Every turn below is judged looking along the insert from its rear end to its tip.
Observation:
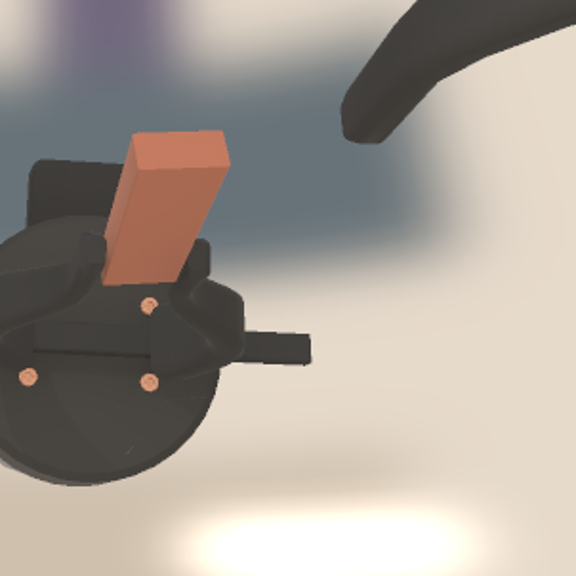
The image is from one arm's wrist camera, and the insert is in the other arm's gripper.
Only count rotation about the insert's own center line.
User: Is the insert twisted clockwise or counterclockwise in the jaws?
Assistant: Clockwise
